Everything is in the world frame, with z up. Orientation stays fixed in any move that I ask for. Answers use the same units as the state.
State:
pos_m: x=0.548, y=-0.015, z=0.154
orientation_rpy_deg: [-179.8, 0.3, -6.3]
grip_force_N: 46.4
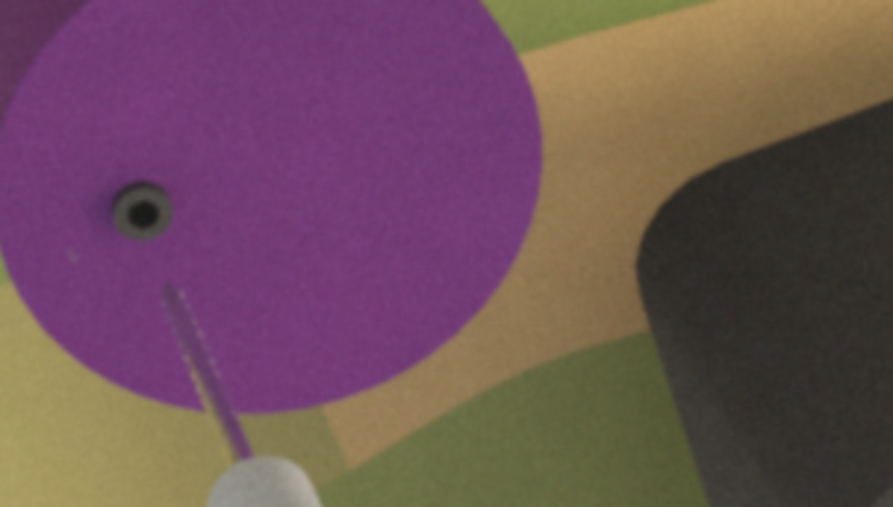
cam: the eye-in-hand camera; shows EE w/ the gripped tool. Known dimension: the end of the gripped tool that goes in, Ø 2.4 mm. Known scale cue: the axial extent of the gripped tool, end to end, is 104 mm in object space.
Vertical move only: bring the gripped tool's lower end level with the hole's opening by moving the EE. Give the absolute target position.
x=0.548, y=-0.015, z=0.139
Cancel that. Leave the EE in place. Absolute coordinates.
x=0.548, y=-0.015, z=0.154
